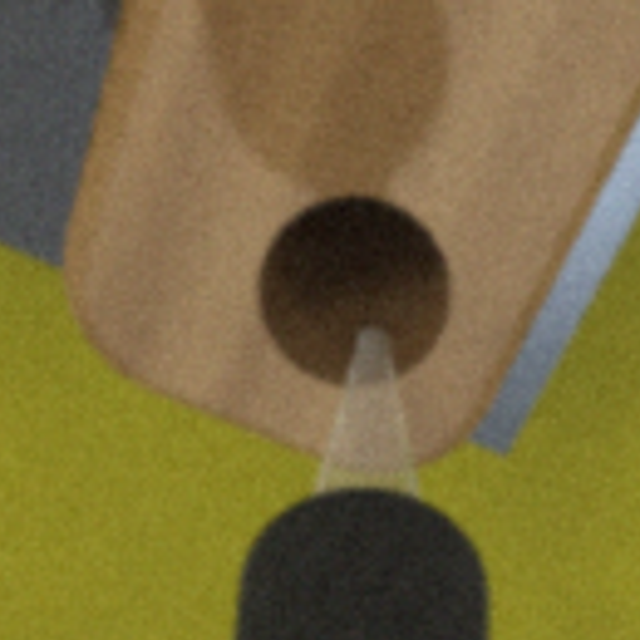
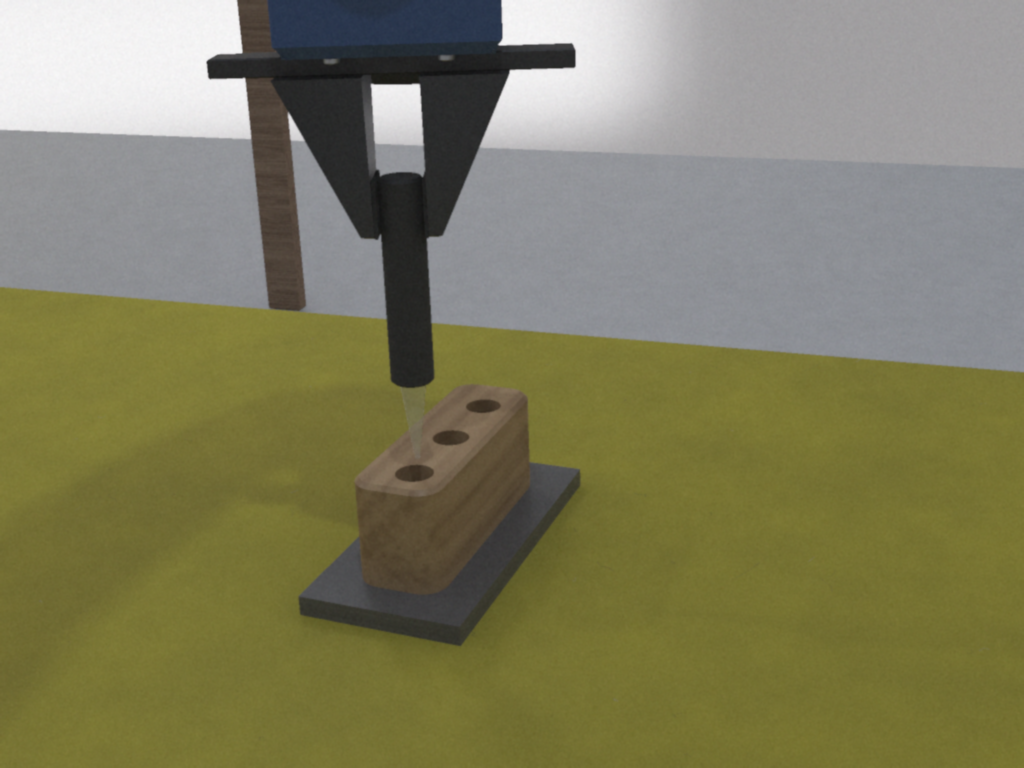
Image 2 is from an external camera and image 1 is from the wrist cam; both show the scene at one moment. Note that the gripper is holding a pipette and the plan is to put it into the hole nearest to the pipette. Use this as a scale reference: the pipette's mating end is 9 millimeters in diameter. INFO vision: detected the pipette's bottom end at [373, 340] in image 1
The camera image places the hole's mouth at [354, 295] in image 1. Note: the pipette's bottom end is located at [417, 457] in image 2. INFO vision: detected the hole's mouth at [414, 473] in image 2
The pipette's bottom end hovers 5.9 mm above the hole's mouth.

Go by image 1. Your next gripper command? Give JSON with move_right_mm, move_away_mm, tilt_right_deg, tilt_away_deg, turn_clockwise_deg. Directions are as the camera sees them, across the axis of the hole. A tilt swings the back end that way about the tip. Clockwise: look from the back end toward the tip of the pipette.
{"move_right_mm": -1.4, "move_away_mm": 0.0, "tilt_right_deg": 0, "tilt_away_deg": 0, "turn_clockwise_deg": 0}
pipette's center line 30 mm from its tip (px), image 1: [363, 607]
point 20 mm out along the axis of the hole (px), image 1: [346, 455]
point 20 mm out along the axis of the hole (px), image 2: [411, 420]
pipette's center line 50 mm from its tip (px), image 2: [409, 319]
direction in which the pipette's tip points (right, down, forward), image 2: [0.03, 0.93, 0.37]
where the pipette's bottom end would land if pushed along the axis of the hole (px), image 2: [418, 473]
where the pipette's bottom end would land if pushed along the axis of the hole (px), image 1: [374, 296]
